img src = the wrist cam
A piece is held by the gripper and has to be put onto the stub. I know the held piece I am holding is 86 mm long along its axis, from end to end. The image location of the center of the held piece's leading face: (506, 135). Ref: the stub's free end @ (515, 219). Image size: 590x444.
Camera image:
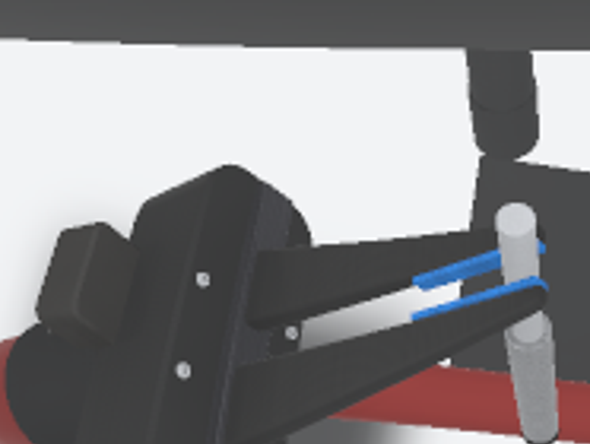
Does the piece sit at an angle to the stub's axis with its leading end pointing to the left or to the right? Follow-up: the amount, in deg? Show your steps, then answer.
Leading end at (506, 135)
20 mm back along its center line: (500, 73)
If it were straight, that would be at (500, 73)
The difference has a component of 0.0 px to the right
At about 5.05 px/mm, that's 0.0 / 5.05 = 0.0 mm
Its rear end leans asin(0.0 / 20) = 0° that way
Answer: 0°
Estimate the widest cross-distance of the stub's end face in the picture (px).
40
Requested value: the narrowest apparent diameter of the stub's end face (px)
33
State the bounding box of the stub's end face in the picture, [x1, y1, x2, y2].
[495, 203, 535, 236]
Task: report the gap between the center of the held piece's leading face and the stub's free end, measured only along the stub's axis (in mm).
34.1
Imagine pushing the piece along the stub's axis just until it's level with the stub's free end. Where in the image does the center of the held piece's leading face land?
(515, 219)
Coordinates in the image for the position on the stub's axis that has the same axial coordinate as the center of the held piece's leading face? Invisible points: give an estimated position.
(506, 135)
